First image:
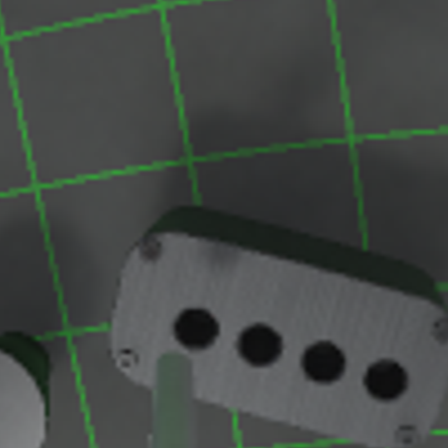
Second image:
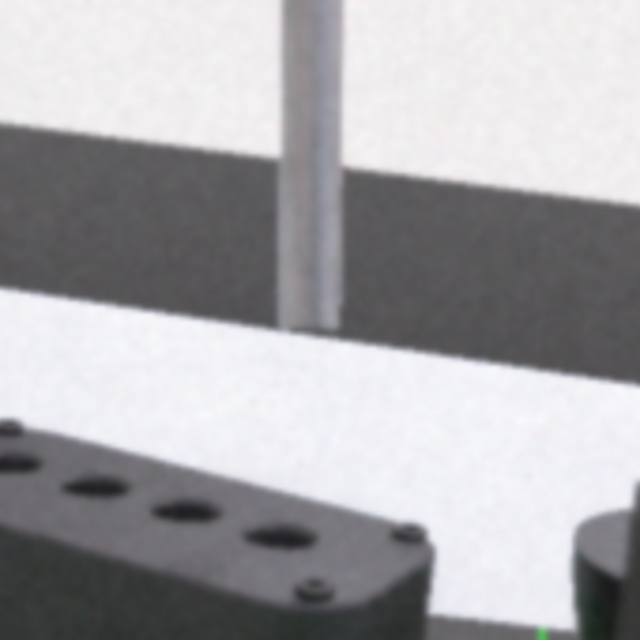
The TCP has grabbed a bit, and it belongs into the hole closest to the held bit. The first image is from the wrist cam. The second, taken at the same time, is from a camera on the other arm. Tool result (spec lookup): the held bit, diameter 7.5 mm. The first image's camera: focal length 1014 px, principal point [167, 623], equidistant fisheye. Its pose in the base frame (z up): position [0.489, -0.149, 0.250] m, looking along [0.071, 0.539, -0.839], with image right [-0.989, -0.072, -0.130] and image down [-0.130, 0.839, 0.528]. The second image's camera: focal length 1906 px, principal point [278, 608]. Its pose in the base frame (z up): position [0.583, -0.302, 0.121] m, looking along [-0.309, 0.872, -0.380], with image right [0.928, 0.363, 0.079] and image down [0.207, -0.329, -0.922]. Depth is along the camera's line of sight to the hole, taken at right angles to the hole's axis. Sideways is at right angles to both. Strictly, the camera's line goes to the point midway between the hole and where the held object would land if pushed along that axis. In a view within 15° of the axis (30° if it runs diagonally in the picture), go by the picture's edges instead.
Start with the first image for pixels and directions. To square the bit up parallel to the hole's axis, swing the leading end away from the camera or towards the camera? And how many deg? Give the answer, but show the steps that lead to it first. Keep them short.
Leading end at [174, 366]
20 mm back along its center line: [173, 416]
If it were straight, that would be at [159, 401]
The difference has a component of 10.2 px away from the camera
At about 5.3 px/mm, that's 10.2 / 5.3 = 1.9 mm
Its tail end leans asin(1.9 / 20) = 5° that way, so its leading end points towards the camera
Final answer: away, 5°
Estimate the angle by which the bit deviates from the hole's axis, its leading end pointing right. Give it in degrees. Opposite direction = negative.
-9
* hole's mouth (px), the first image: [195, 329]
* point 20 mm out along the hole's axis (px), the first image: [185, 355]
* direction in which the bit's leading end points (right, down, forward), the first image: [0.01, -0.65, 0.76]
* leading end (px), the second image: [308, 331]
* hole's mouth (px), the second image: [280, 536]
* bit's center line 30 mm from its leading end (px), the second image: [311, 76]
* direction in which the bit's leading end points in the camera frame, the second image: [-0.01, 0.98, 0.21]
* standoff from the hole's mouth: 26.7 mm
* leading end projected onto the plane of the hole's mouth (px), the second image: [290, 537]
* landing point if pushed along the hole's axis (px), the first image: [189, 330]
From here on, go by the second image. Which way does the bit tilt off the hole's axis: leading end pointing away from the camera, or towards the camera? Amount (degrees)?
towards, 10°
